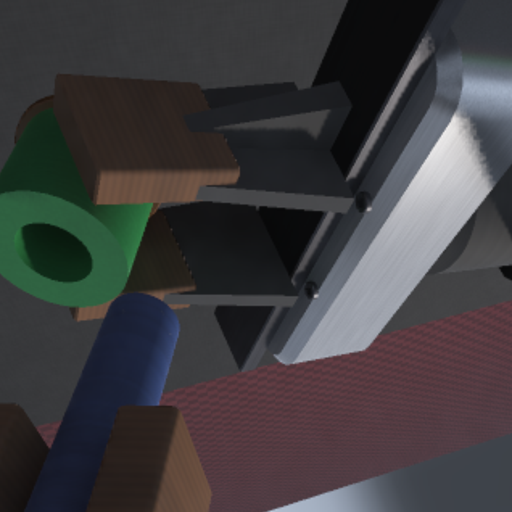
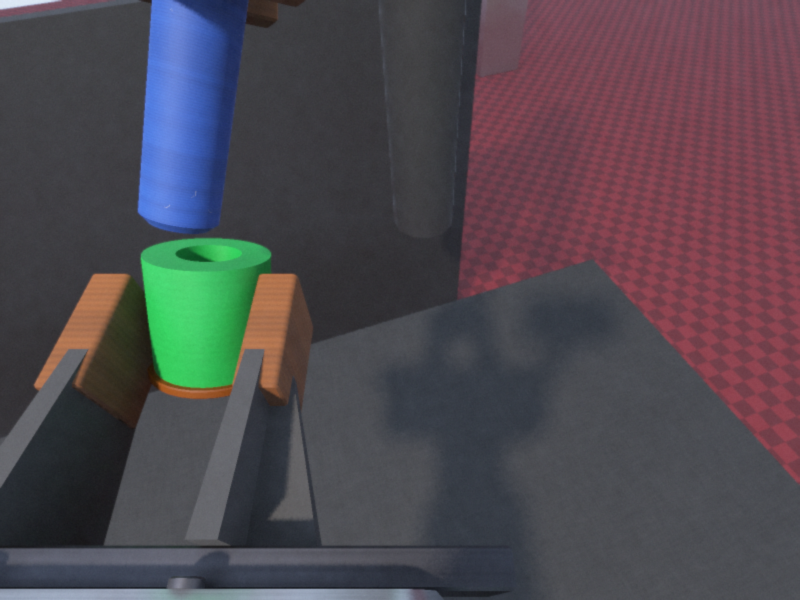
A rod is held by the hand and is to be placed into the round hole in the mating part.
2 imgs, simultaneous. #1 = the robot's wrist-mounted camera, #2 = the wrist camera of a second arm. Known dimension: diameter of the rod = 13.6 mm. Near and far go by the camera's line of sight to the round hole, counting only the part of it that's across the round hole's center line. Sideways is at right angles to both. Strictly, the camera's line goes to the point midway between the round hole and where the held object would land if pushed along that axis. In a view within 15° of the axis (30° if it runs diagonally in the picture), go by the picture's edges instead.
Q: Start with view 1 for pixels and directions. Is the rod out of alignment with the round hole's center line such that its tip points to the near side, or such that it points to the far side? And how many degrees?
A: far side, 9.4°
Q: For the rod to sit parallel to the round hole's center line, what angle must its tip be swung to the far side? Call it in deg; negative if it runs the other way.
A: -9.4
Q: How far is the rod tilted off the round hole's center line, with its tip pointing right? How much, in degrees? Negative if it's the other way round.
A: 2.1
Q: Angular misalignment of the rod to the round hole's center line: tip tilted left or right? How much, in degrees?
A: right, 2.1°
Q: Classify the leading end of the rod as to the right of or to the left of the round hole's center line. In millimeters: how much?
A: right, 19 mm
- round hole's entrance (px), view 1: (54, 253)
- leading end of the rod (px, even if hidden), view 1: (145, 318)
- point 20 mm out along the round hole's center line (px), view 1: (22, 326)
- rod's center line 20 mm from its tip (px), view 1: (122, 384)
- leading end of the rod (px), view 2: (179, 224)
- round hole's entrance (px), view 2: (209, 253)
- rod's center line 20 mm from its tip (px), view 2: (190, 113)
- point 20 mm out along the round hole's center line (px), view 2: (204, 166)
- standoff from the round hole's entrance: 11 mm
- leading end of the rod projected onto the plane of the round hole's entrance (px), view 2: (184, 280)
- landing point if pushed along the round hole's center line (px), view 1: (156, 279)
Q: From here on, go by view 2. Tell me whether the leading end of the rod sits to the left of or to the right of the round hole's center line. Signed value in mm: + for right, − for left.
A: -5
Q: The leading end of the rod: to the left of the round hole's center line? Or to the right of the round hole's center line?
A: left
